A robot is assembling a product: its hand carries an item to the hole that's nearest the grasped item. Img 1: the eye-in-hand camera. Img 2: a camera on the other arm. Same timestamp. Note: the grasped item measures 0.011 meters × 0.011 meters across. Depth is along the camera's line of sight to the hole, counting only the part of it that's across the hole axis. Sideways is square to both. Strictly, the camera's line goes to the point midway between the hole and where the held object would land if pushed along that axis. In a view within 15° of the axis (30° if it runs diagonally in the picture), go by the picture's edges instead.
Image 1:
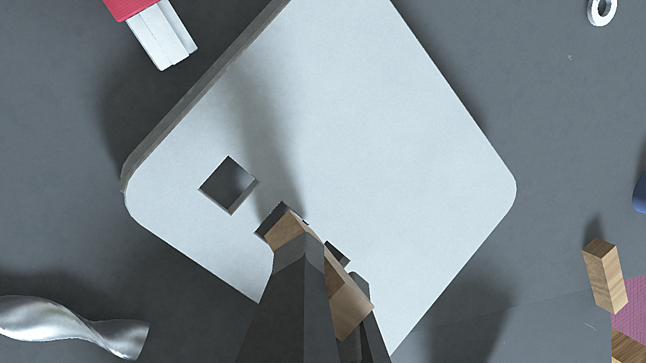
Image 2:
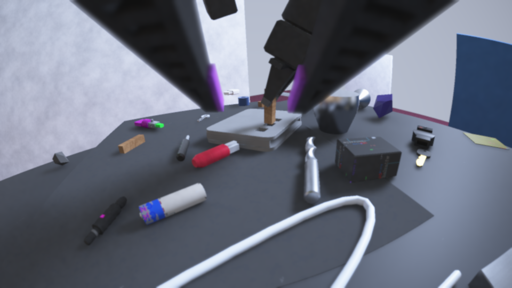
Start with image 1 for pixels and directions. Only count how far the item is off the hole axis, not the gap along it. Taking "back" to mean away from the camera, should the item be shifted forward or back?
forward
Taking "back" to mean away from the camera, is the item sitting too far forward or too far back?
too far back
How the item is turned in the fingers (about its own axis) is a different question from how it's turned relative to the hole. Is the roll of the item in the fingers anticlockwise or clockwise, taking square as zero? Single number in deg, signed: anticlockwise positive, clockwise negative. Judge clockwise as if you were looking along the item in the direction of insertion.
0.0
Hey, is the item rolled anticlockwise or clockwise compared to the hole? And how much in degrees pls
0.0°
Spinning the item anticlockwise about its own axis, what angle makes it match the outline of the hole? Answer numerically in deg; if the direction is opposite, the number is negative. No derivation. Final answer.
0.0
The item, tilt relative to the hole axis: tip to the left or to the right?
right
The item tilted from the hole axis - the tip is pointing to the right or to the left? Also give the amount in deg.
right, 5.0°
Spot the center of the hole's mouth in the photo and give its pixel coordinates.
(281, 228)
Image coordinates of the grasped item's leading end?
(288, 233)
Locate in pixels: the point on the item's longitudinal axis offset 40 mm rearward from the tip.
(336, 303)
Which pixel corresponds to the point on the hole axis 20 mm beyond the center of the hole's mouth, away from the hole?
(307, 254)
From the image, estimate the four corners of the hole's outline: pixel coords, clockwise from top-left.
(281, 201), (308, 224), (282, 254), (254, 232)
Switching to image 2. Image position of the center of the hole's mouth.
(269, 124)
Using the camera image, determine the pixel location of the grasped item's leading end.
(269, 122)
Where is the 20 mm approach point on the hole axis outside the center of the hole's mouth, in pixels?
(268, 109)
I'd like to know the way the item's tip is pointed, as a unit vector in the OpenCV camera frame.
[0.00, 0.89, 0.46]
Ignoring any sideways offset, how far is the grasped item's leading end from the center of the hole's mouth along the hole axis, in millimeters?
2 mm
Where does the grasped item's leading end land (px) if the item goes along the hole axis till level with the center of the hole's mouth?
(269, 123)
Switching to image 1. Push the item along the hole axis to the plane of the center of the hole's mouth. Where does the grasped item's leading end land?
(286, 230)
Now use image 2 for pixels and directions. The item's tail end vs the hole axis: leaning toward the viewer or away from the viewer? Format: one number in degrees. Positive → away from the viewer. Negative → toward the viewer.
-4.1
